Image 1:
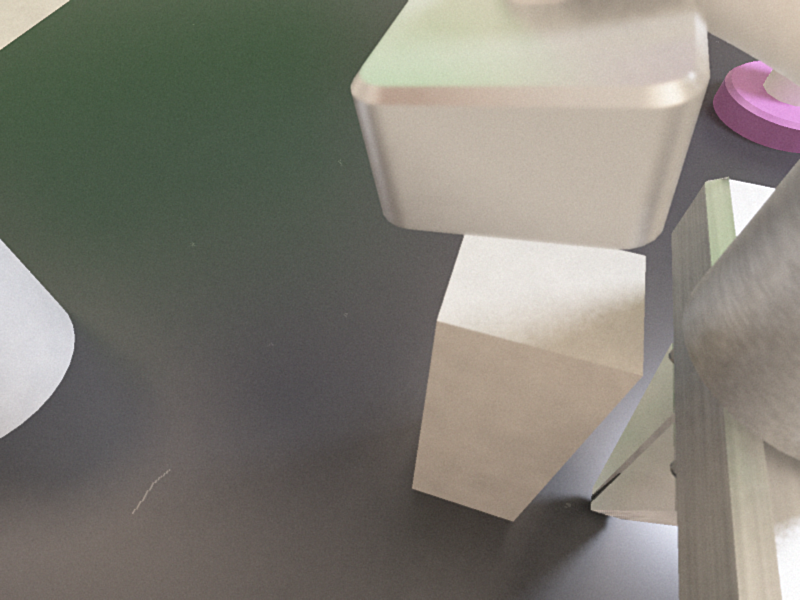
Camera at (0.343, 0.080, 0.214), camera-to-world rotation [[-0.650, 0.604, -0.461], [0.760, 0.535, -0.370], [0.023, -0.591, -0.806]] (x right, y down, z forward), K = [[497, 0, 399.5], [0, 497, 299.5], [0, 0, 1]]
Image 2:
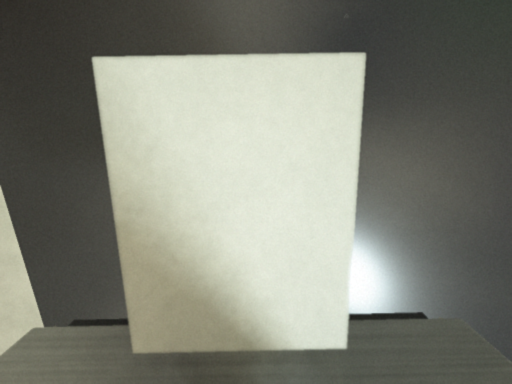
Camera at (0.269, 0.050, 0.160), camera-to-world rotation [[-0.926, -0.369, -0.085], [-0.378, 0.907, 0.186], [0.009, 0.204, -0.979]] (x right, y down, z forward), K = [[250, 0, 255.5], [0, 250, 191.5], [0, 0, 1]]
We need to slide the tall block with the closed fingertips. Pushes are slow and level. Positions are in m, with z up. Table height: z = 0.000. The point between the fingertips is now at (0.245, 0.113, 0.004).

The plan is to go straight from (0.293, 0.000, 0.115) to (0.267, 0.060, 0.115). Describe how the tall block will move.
It starts to tip over.
